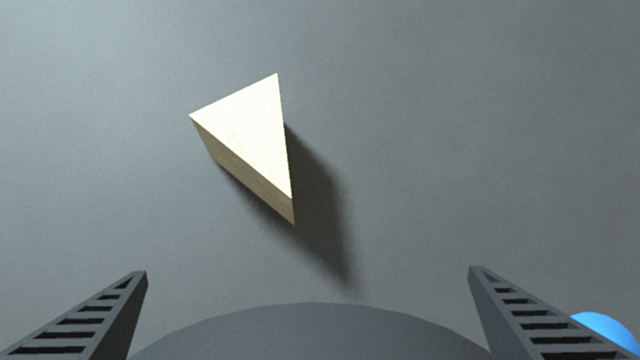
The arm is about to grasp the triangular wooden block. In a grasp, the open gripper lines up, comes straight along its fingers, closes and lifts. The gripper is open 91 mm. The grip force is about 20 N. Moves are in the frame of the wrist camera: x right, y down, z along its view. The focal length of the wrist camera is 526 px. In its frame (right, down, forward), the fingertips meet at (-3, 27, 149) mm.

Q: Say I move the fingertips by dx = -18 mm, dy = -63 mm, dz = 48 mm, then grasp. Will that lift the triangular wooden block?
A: No
